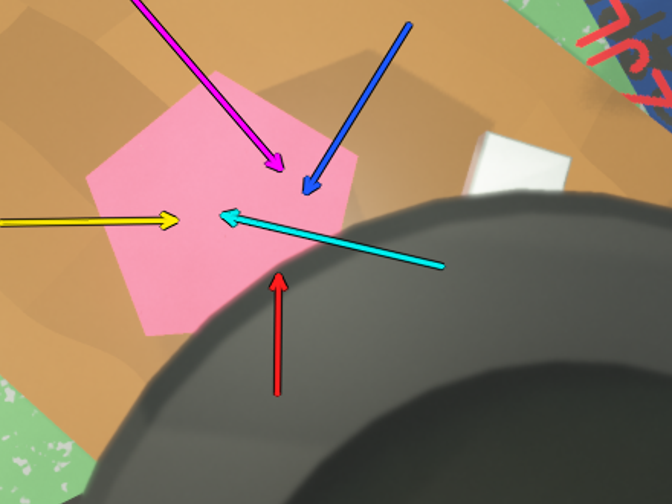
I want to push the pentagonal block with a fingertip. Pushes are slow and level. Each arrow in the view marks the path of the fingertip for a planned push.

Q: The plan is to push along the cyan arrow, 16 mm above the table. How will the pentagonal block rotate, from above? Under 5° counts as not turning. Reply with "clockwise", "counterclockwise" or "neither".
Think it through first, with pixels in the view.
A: The push goes from [442, 266] to [223, 215].
In the view, it goes mostly left.
The center of mass is at [232, 215].
The push's line passes through the center of mass.
Pushing left, through the center of mass, slides it with almost no turn.
Answer: neither
